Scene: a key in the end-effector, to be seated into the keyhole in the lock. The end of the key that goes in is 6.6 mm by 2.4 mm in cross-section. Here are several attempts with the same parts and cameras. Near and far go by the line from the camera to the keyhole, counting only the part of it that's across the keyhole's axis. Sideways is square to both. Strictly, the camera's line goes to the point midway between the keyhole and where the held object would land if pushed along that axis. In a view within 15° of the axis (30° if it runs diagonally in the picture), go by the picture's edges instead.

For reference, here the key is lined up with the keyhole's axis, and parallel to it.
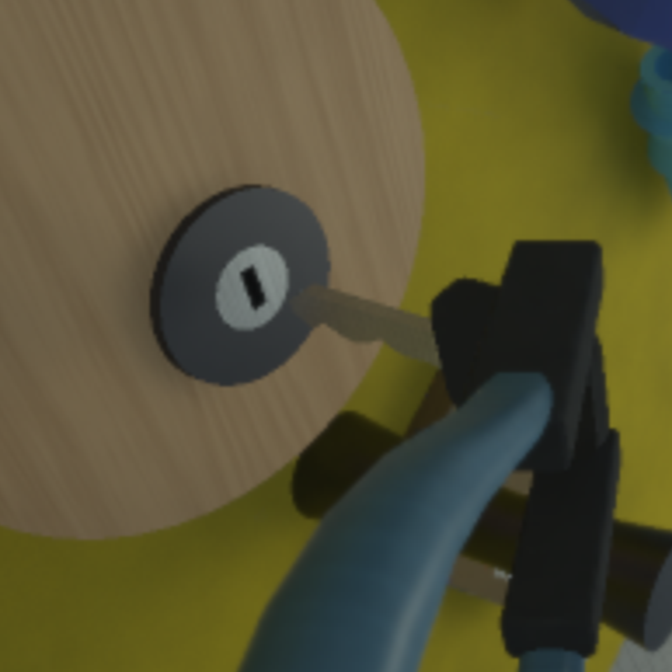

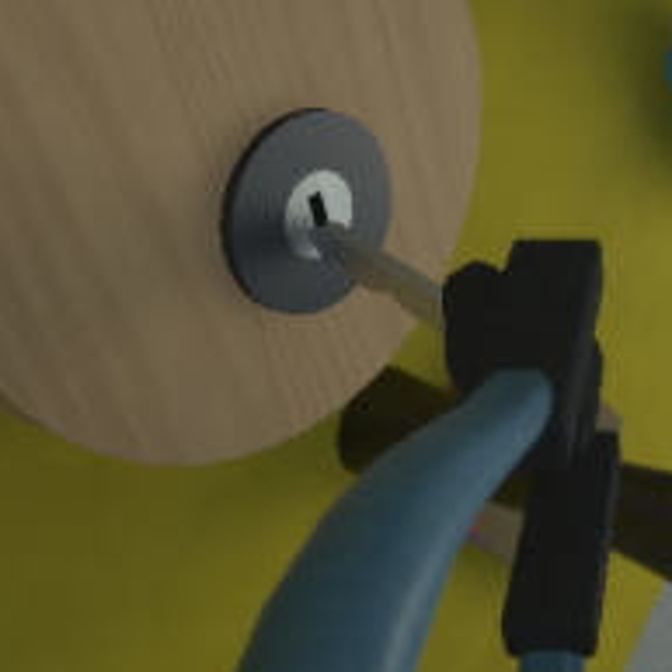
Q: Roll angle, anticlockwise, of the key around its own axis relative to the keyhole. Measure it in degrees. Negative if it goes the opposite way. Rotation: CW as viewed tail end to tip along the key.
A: 0

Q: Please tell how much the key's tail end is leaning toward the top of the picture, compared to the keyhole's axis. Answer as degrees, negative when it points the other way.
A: -14

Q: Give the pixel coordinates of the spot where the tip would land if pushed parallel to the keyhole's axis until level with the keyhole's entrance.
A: (313, 232)

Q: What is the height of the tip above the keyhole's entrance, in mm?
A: 1

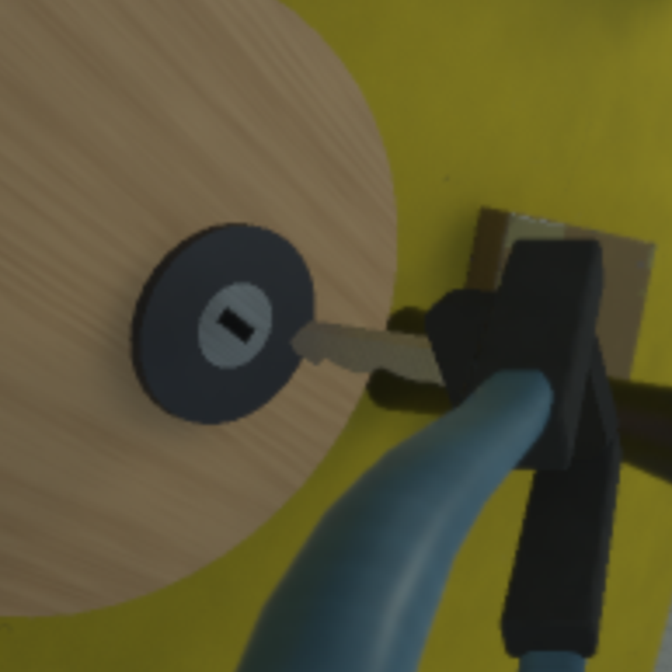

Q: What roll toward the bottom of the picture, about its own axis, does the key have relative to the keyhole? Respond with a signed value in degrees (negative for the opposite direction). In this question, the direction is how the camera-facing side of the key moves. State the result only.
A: -25

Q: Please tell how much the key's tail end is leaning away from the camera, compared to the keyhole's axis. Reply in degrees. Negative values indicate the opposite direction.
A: -1

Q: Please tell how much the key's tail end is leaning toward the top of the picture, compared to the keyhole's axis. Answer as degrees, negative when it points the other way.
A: +5

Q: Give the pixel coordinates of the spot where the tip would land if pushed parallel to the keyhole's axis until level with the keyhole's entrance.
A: (246, 327)

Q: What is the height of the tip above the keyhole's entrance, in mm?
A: 10

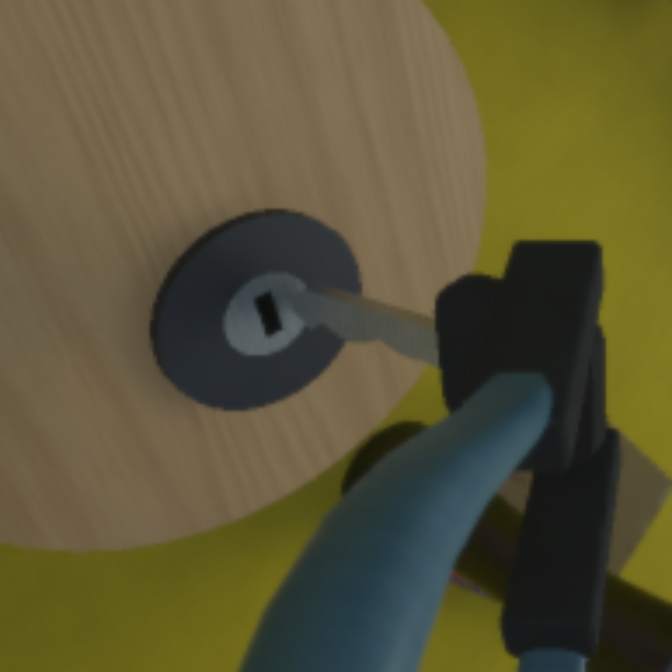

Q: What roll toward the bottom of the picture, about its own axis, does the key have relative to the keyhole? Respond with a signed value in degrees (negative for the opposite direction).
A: -9

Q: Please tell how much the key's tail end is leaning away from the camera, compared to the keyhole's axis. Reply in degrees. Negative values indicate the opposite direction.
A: +6

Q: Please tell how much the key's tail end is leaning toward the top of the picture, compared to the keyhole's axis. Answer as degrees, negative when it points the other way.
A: +12

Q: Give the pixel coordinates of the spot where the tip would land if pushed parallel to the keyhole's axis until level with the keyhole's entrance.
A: (295, 300)

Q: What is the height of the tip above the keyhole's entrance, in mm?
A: 0

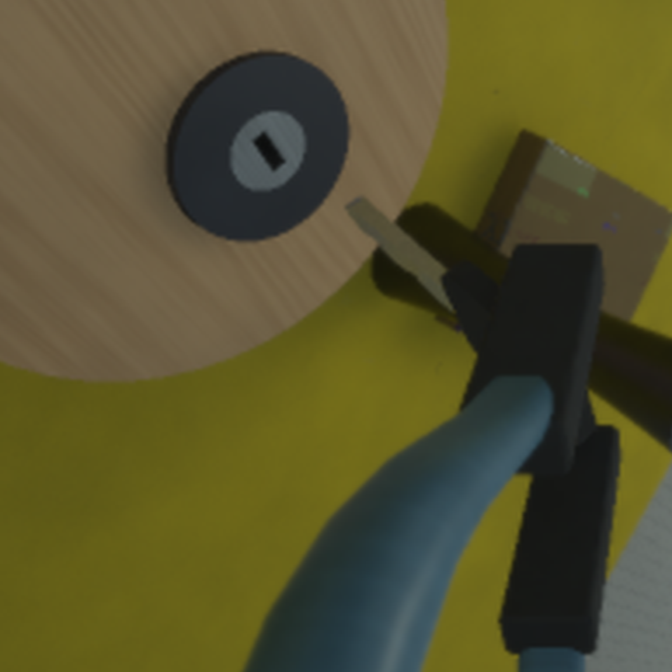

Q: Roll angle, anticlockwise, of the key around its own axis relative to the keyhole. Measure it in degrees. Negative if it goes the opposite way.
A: -2

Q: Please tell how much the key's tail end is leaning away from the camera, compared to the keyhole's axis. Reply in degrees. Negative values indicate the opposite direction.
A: -1

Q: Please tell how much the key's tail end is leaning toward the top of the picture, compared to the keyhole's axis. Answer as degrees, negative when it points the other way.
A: -11

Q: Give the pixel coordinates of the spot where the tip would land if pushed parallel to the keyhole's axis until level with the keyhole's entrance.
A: (274, 164)

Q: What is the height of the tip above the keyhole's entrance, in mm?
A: 17

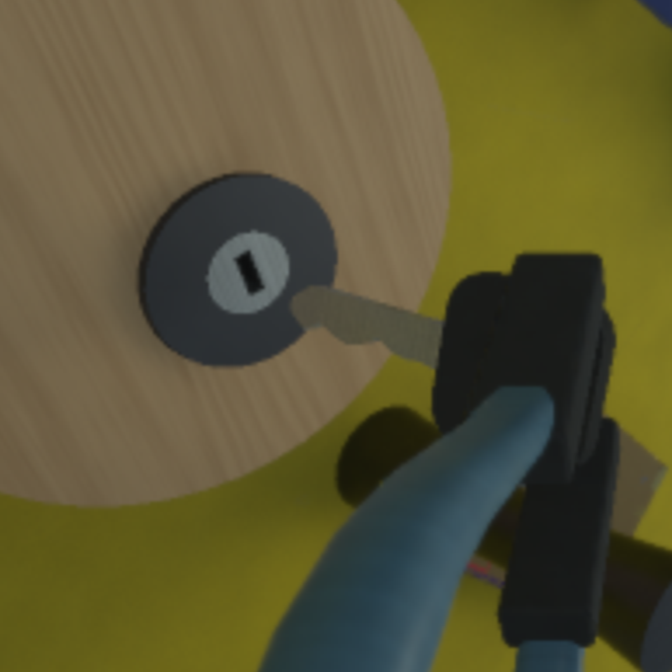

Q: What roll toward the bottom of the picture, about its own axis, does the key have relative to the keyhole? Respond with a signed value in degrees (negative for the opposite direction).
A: -30

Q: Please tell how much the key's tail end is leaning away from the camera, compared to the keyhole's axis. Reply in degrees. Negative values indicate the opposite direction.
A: +9

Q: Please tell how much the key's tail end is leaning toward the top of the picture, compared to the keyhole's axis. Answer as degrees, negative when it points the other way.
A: +6

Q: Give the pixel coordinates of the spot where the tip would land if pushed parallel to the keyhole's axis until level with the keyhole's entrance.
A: (250, 281)

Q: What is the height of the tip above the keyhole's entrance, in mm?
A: 12

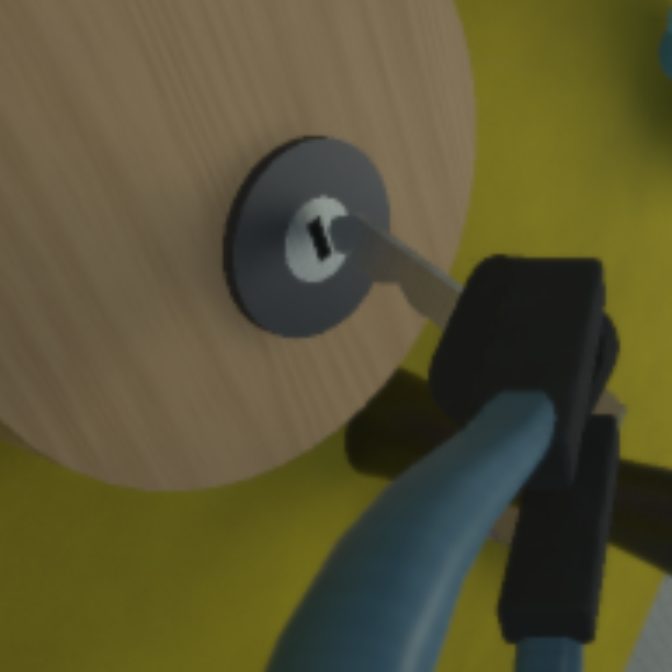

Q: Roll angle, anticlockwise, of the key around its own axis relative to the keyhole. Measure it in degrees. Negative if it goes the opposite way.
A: -34

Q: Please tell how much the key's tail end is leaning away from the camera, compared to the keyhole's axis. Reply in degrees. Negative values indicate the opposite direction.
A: -3

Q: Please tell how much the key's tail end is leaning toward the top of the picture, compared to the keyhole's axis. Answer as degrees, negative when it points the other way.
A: -17

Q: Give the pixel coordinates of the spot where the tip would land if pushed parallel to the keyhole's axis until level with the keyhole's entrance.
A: (327, 221)

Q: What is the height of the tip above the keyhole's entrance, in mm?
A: 2
